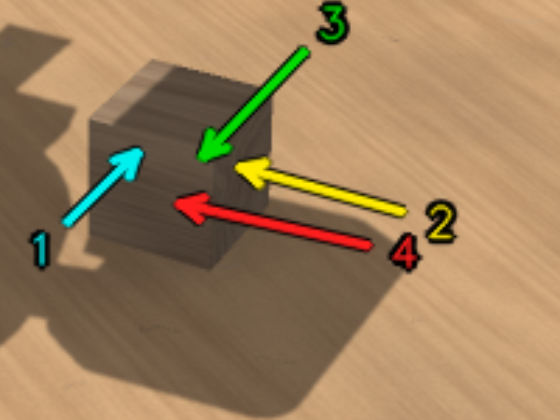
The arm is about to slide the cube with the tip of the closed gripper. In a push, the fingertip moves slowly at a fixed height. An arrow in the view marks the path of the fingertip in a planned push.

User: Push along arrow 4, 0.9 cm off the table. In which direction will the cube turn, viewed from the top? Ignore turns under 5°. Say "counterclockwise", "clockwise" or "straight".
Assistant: clockwise
